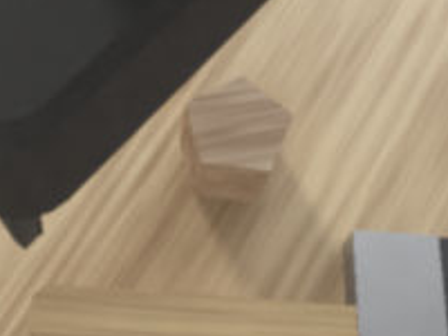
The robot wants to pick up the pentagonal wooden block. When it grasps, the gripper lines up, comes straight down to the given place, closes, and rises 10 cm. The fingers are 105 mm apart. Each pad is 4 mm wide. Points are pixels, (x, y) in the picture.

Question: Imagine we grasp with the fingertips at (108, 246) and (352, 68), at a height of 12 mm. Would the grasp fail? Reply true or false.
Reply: false
